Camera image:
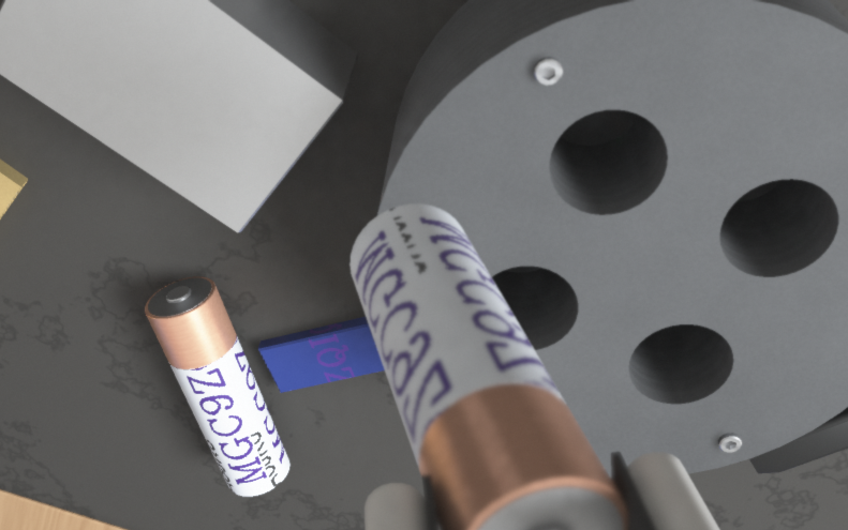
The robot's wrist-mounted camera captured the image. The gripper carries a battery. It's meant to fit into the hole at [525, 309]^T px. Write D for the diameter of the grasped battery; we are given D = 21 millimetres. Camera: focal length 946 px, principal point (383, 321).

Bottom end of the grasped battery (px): (408, 257)
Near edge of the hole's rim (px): (528, 265)
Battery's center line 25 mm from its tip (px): (445, 335)
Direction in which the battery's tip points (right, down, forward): [-0.20, -0.53, 0.82]

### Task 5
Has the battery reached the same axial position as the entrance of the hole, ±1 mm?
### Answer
No
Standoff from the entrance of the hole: 34.4 mm
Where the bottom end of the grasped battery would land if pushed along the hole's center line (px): (420, 169)

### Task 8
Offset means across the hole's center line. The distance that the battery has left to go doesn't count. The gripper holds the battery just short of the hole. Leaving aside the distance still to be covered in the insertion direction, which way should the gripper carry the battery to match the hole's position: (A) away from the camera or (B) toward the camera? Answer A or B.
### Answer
A

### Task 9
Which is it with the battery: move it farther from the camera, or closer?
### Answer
Move it farther from the camera, 34.3 mm.

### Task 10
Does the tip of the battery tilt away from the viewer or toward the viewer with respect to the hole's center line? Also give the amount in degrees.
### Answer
Away, 2.1 degrees

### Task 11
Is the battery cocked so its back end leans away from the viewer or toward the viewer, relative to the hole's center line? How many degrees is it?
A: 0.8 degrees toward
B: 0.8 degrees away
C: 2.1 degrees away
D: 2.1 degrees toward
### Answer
D

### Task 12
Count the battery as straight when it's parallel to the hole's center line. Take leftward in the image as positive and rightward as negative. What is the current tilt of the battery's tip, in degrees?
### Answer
16.7°
